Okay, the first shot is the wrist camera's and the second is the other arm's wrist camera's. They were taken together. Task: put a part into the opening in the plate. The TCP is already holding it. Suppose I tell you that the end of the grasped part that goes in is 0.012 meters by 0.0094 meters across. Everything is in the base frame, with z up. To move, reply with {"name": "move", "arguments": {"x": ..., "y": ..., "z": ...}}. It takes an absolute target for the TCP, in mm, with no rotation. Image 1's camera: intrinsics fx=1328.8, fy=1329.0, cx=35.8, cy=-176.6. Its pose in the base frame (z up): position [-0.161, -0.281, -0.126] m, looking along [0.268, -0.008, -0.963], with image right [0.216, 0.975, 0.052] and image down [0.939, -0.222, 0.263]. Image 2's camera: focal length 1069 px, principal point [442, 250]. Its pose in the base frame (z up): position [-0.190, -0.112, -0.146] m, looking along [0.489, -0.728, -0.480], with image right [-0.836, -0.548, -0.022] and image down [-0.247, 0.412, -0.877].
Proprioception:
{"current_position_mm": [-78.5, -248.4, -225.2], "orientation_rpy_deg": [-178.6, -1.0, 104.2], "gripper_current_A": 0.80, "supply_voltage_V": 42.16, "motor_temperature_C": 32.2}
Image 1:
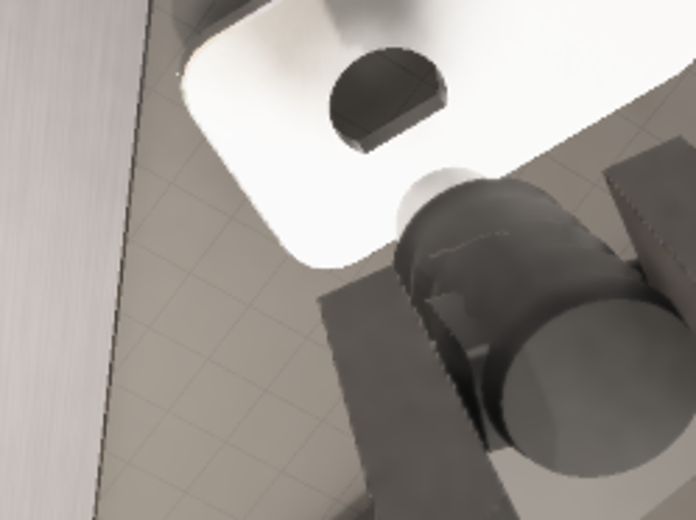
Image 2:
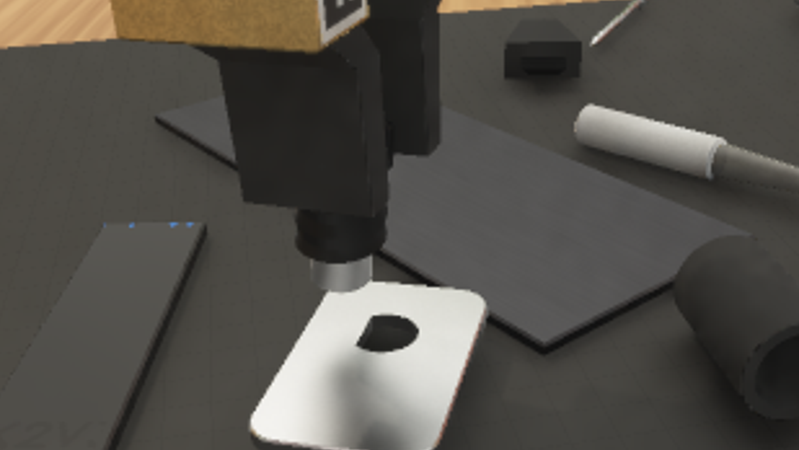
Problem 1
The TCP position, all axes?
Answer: [-78.5, -248.4, -225.2]
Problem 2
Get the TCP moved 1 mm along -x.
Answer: {"name": "move", "arguments": {"x": -79.5, "y": -248.4, "z": -225.2}}
